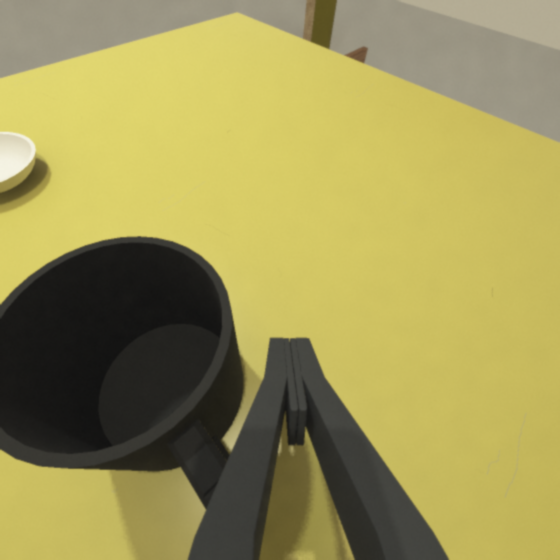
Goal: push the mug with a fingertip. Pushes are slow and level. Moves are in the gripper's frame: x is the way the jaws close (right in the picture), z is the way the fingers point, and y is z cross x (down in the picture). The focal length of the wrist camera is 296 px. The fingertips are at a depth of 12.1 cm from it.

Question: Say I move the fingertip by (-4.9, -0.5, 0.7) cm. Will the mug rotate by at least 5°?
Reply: Yes

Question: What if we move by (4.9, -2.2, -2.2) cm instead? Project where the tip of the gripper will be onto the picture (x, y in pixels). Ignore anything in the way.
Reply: (447, 334)

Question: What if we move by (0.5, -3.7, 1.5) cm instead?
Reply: (302, 255)

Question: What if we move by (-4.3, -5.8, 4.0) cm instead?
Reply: (196, 195)

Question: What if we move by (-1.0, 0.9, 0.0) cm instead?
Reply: (264, 370)
